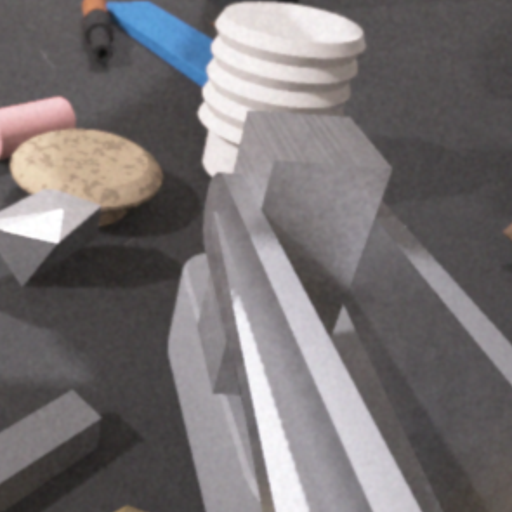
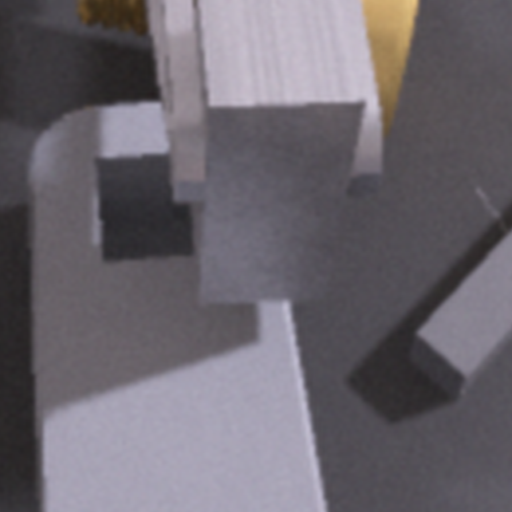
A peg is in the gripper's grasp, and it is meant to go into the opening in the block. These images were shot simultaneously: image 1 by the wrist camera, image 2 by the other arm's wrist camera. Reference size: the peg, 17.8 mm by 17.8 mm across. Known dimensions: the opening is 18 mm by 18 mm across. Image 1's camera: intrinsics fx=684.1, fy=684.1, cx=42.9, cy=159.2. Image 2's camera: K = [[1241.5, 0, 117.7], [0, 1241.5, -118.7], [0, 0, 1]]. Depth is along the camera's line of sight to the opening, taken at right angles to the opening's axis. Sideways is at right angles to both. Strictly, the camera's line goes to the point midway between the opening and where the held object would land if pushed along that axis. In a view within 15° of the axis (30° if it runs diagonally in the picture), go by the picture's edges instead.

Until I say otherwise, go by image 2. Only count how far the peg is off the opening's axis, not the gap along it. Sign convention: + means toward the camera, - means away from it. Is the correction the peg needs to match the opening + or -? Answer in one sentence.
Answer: The correction is -.
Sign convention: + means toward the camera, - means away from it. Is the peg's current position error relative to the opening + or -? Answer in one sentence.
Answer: The error is +.
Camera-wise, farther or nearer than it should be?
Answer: Nearer
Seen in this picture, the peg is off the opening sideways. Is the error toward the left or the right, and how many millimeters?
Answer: Toward the right, 15.3 mm
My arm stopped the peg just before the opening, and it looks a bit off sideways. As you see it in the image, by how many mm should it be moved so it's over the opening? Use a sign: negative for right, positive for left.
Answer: +15.3 mm
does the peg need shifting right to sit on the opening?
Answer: no
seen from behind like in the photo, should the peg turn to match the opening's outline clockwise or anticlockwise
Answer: anticlockwise
